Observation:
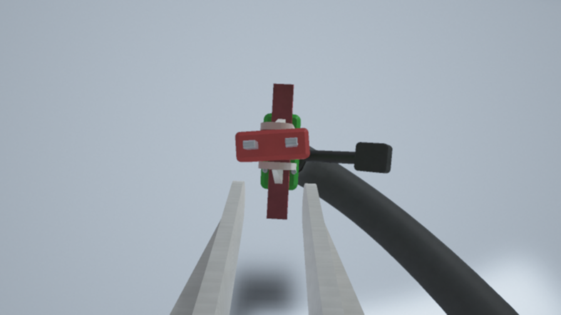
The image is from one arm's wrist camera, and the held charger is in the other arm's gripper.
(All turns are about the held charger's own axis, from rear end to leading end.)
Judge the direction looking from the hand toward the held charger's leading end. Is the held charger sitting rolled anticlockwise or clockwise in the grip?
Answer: clockwise
